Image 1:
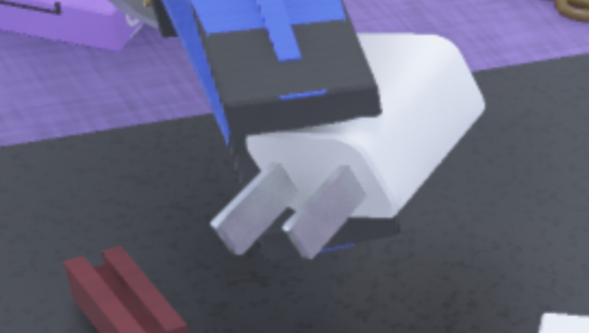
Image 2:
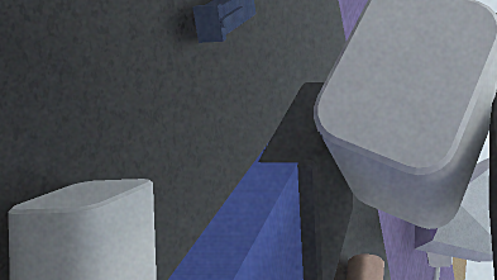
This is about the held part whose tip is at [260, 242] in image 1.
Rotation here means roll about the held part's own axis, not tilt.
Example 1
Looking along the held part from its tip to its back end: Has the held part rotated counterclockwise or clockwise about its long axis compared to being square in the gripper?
counterclockwise
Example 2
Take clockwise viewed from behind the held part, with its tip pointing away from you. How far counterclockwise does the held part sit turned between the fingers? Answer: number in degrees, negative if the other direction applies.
-22
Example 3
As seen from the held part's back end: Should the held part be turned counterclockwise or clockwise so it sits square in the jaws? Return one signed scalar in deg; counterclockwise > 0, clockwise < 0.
22
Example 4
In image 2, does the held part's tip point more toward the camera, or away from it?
away
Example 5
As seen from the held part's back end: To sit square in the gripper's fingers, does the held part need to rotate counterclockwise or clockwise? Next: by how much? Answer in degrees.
counterclockwise, 22°
